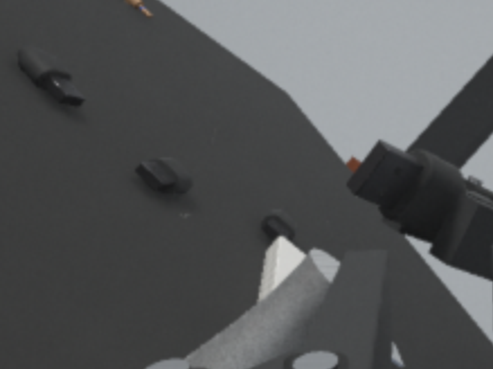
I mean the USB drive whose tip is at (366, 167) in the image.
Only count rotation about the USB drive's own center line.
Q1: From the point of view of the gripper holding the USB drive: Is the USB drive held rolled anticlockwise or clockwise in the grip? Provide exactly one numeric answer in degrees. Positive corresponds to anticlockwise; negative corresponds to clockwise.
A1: 13

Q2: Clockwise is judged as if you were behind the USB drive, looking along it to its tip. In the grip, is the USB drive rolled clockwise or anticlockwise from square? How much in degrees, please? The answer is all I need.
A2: 13° anticlockwise
